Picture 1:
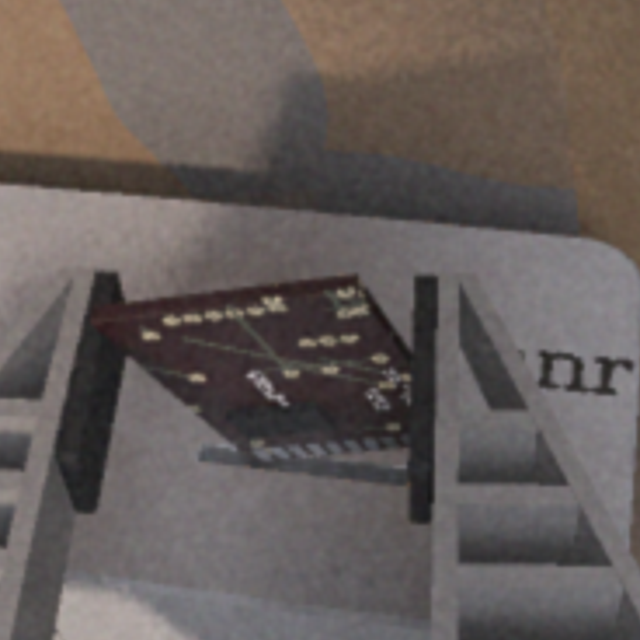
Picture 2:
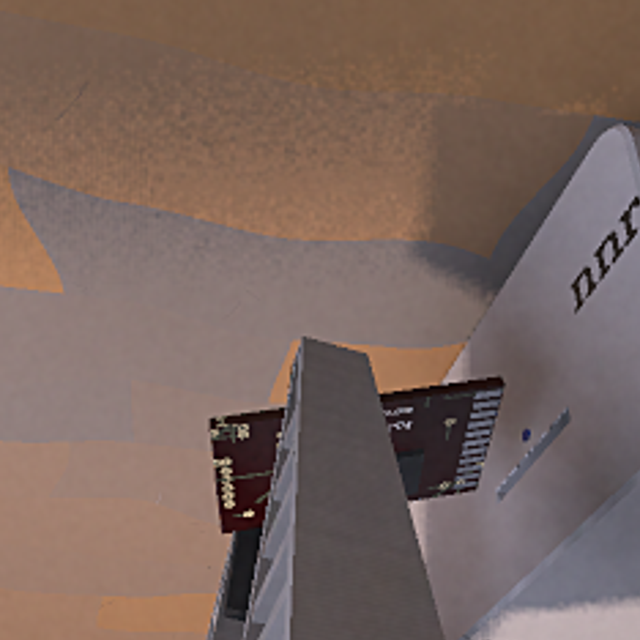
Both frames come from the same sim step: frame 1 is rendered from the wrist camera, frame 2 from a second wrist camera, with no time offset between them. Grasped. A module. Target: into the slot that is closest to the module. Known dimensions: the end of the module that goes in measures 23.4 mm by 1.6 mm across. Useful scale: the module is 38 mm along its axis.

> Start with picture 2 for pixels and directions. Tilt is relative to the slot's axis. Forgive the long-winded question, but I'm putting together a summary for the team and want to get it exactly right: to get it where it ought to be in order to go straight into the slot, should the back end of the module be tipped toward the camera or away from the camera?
Toward
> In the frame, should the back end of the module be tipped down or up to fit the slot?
up
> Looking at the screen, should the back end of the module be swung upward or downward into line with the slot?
upward
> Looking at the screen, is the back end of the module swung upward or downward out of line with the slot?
downward
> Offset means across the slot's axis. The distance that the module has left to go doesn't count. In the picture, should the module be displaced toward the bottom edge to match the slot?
Yes
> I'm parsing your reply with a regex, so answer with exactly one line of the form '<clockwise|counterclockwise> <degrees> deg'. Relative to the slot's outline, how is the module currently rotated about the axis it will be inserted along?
counterclockwise 6.5 deg
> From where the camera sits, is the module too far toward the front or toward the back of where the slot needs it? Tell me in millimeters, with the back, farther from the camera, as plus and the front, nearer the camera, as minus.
-7.3 mm
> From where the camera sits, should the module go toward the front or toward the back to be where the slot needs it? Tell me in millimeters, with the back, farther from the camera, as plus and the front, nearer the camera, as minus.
+7.3 mm
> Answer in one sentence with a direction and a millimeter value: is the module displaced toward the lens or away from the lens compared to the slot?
It is displaced 7.3 mm toward the lens.
